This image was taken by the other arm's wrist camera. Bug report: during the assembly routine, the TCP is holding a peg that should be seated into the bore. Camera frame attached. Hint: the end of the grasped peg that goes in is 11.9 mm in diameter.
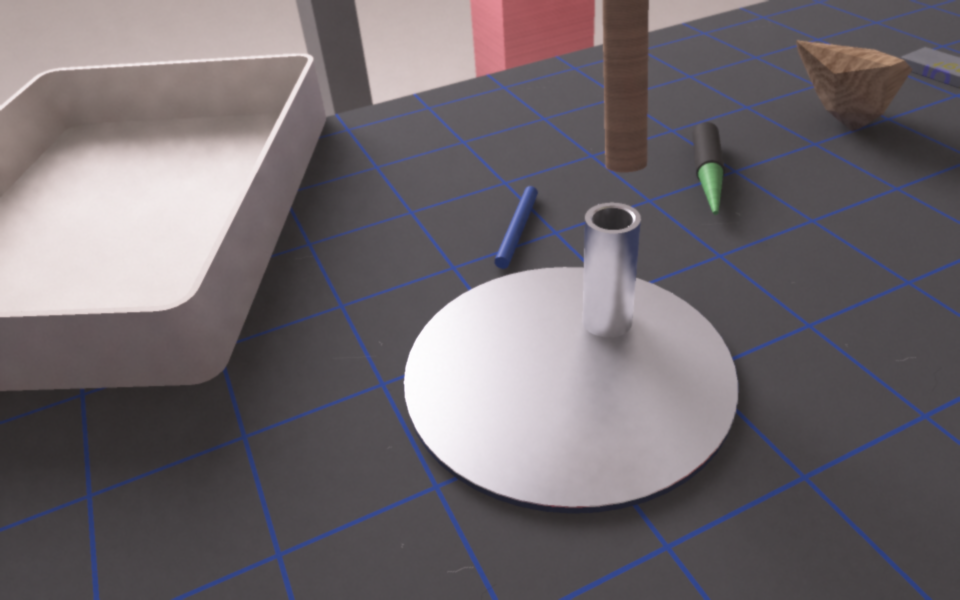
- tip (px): (626, 165)
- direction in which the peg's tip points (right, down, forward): [0.10, 0.86, 0.49]
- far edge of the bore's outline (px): (613, 206)
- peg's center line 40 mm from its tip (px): (625, 20)
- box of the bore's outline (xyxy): [592, 206, 633, 229]
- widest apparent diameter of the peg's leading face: 42 px
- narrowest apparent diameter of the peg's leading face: 14 px

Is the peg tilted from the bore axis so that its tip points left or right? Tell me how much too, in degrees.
right, 4°
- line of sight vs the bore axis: 56°
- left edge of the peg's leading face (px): (605, 165)
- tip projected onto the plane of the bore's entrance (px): (622, 219)

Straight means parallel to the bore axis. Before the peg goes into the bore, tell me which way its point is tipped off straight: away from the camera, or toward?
Toward

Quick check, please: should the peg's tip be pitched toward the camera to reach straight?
No
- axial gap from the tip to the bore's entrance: 19.0 mm
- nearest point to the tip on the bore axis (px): (615, 163)
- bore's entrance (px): (612, 217)
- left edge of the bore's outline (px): (592, 216)
